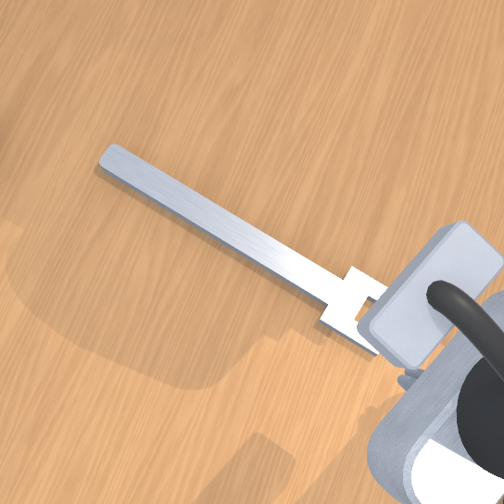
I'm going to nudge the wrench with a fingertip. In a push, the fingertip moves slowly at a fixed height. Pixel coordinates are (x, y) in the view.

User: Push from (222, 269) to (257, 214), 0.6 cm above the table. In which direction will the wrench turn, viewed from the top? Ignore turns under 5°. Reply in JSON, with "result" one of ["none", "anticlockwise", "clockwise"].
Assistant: {"result": "clockwise"}

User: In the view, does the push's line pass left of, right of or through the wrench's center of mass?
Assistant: Left of it

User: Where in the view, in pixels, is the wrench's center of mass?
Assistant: (258, 247)

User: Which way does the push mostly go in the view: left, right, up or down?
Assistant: up
